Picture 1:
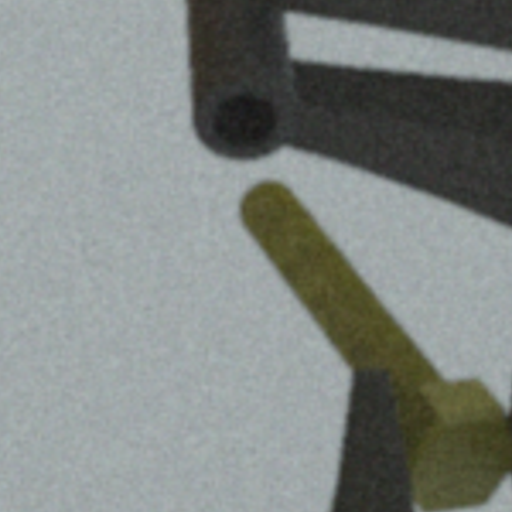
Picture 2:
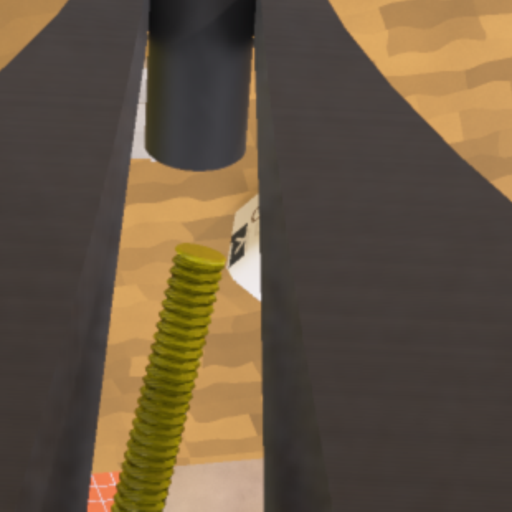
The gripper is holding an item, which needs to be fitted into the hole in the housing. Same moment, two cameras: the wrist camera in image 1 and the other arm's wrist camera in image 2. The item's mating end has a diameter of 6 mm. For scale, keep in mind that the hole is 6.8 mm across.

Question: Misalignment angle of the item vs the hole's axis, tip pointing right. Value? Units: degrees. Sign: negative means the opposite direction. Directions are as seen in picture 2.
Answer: 10.6
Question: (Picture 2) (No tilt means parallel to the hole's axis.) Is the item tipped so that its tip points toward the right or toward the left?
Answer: Its tip points toward the right.
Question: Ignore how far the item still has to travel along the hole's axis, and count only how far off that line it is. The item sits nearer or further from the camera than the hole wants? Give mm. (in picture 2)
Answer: Nearer, 1.4 mm.
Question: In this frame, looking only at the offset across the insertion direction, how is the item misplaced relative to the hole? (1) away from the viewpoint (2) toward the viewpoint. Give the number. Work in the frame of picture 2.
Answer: 2
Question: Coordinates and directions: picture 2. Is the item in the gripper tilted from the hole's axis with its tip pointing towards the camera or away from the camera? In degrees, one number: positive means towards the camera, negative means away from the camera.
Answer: -16.6
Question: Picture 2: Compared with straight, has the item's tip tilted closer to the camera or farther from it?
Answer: Farther from the camera.
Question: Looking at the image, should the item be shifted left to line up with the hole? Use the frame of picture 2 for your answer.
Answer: Yes
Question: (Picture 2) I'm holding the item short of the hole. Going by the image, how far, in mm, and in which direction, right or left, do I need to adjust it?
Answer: 1.3 mm, left
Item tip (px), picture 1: [265, 204]
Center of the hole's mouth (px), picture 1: [245, 121]
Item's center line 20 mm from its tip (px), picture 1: [348, 313]
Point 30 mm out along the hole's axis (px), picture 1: [264, 323]
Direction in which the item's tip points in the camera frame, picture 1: [-0.30, -0.39, 0.87]
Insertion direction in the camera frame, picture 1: [-0.01, -0.55, 0.83]
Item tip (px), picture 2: [201, 251]
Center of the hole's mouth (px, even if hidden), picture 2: [194, 149]
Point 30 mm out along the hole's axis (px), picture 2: [182, 381]
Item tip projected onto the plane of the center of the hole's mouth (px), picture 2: [206, 156]
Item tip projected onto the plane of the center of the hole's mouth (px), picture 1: [257, 132]
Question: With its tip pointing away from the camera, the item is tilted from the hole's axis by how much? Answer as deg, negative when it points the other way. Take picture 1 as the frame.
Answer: 7.3
